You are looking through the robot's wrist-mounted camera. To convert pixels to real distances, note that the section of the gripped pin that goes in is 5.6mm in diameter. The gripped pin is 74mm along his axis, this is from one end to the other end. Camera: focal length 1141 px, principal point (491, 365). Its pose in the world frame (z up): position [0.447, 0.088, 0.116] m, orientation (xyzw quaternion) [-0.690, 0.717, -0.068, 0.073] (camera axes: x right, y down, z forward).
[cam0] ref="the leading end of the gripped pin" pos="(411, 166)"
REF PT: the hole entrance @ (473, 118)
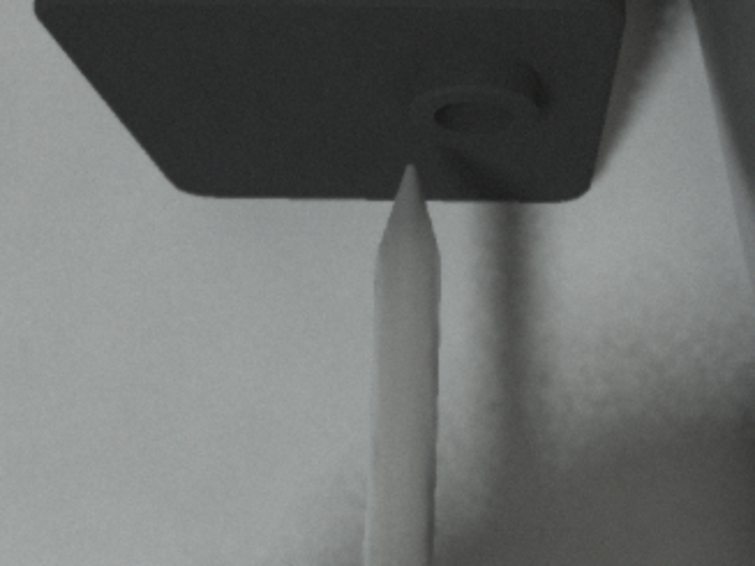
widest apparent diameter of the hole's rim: 79 px
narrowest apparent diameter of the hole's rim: 32 px
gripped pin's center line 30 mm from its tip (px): (400, 513)
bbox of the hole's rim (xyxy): [434, 101, 513, 133]
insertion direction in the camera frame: [0.02, -0.98, 0.20]
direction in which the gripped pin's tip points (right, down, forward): [0.01, -0.97, 0.25]
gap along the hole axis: 1.2 mm
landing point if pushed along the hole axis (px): (411, 153)
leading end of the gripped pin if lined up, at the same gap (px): (473, 131)

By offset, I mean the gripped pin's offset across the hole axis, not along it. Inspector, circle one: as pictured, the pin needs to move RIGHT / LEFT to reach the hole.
Right

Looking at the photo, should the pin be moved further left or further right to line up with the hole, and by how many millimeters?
Further right, 5.1 mm

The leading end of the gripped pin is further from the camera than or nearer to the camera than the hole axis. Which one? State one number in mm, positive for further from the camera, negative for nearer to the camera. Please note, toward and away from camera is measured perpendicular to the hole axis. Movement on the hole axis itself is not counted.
8.1

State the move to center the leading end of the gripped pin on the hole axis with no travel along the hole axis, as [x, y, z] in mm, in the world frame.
[-0.3, -5.6, 7.8]

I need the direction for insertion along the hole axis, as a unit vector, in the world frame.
[1.00, -0.06, 0.00]

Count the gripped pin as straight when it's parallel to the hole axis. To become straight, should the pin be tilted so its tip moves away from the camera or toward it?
It should be tilted so its tip moves toward the camera.

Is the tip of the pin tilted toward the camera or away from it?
away
